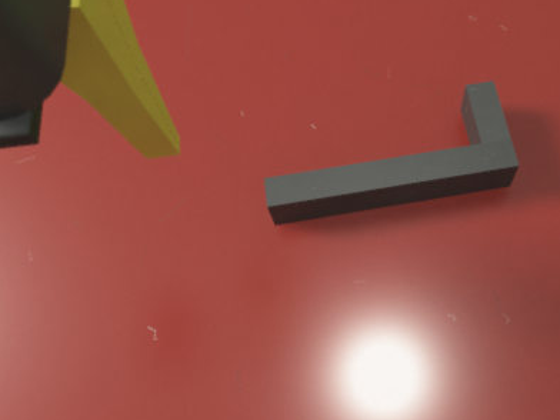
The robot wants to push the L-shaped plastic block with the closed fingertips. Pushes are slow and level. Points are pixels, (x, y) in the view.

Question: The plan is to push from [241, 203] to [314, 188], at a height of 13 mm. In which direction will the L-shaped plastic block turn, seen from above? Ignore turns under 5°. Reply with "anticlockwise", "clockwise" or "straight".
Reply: straight
